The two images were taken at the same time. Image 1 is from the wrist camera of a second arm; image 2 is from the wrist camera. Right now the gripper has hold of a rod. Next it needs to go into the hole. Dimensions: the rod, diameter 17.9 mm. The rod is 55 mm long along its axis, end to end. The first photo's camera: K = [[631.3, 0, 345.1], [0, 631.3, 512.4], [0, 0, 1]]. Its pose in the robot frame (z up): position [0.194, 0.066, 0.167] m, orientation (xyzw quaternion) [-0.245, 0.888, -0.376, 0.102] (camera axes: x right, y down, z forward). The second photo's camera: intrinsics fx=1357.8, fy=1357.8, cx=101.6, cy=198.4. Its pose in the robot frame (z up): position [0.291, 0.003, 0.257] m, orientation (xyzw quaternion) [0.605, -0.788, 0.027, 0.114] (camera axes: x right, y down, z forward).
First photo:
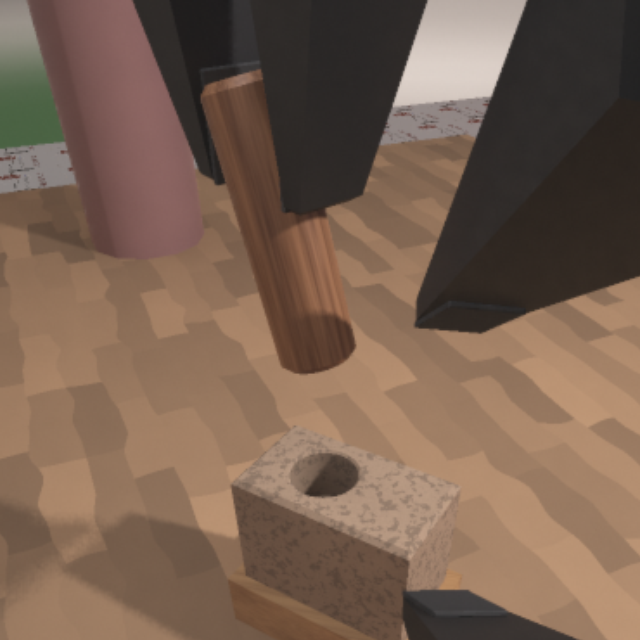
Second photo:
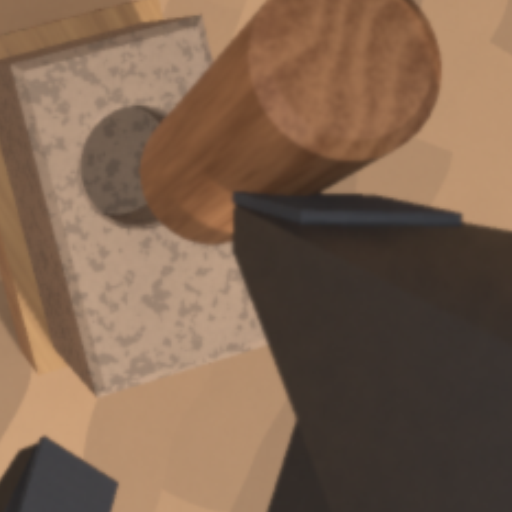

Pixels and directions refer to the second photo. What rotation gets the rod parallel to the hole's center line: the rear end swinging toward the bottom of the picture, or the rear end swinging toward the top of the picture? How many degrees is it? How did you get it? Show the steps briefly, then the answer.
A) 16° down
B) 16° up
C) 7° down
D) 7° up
Leading end at (206, 176)
50 mm back along its center line: (332, 72)
If it were straight, that would be at (364, 220)
The difference has a component of 146.5 px toward the top of the picture
At about 10.93 px/mm, that's 146.5 / 10.93 = 13.4 mm
Its rear end leans asin(13.4 / 50) = 16° that way, so its leading end points toward the bottom of the picture
Answer: A

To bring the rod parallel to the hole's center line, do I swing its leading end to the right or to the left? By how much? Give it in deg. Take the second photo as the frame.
left, 3°
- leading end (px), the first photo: (319, 359)
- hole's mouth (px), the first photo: (324, 472)
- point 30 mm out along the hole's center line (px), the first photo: (321, 374)
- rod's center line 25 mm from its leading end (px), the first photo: (290, 247)
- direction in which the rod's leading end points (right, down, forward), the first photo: [0.22, 0.80, 0.56]
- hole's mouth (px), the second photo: (140, 165)
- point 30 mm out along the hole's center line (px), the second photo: (196, 182)
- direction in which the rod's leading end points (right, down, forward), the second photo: [-0.16, 0.17, 0.97]
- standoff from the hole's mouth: 33.2 mm
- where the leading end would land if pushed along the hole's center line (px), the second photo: (143, 159)
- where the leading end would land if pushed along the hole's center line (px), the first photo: (322, 470)

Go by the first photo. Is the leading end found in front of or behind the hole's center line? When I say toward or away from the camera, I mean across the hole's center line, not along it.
behind

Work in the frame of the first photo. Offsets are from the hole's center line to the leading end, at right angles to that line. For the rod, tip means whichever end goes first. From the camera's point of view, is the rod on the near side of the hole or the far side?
The far side.
